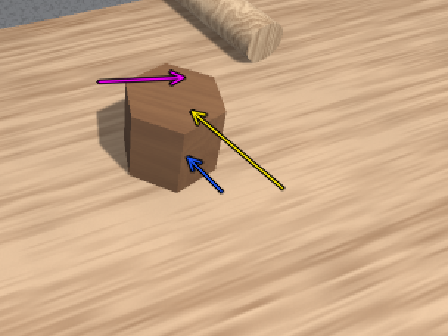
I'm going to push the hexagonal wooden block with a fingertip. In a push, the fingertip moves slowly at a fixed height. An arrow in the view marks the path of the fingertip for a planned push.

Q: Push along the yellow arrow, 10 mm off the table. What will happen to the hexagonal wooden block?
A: It slides, and turns counterclockwise by about 25° (seen from above).
